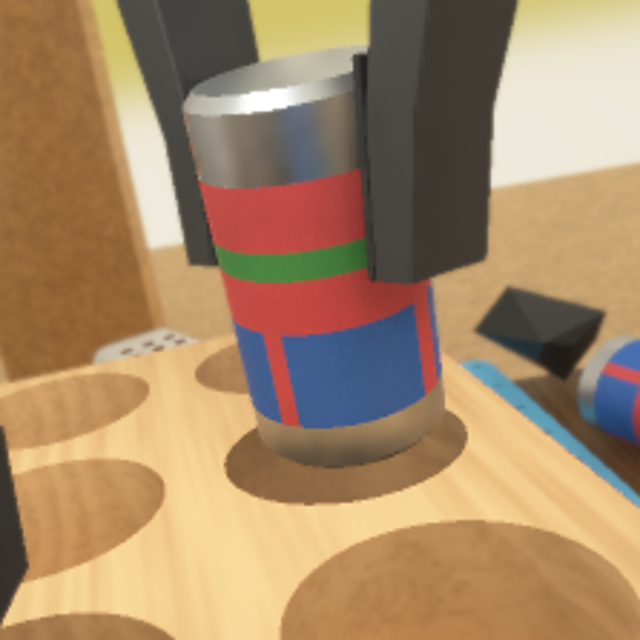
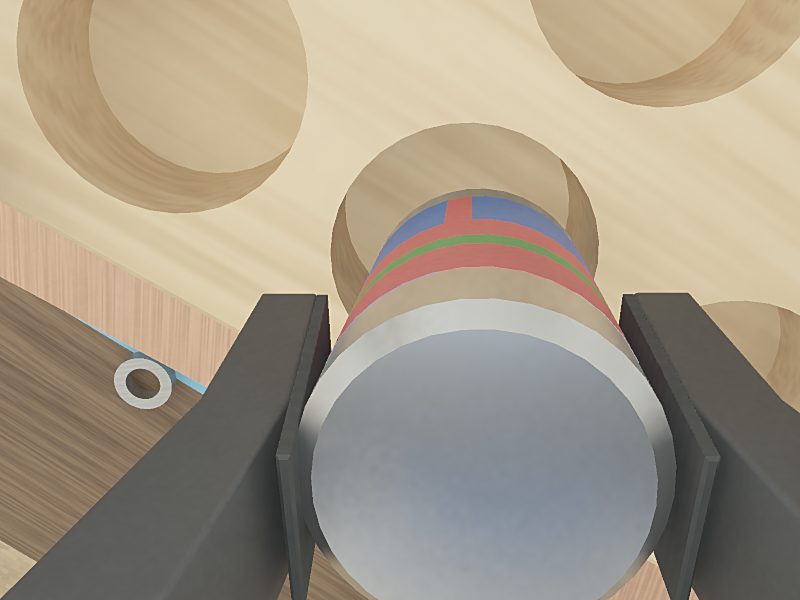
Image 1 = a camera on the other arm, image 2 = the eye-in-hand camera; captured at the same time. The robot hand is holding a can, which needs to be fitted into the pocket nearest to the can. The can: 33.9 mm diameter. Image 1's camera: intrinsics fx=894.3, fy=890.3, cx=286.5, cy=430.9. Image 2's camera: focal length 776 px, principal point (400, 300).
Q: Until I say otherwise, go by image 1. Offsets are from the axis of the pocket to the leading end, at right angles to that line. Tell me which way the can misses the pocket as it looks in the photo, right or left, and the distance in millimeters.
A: Right, 2.1 millimeters
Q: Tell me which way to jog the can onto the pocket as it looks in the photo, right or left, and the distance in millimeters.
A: Left, 2.1 millimeters
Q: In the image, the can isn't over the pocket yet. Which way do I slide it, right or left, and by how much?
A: Left, 2.1 mm
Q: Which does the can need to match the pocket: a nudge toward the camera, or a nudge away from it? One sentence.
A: It needs a nudge toward the camera.
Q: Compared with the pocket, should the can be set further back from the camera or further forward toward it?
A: Further forward
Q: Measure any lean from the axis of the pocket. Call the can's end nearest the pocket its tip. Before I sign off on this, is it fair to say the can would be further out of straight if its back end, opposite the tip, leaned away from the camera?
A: No
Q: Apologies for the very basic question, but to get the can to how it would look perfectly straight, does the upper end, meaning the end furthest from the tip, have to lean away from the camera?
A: Yes
